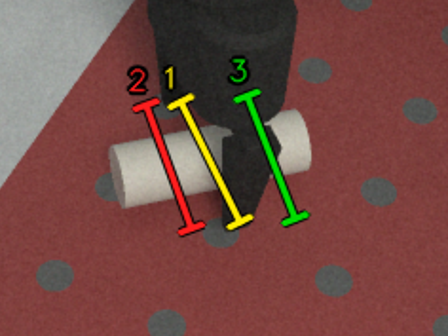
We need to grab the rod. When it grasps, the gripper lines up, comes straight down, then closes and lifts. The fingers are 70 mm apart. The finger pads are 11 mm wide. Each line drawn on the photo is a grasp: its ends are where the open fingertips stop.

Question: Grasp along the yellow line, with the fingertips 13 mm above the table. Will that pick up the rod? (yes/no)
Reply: yes
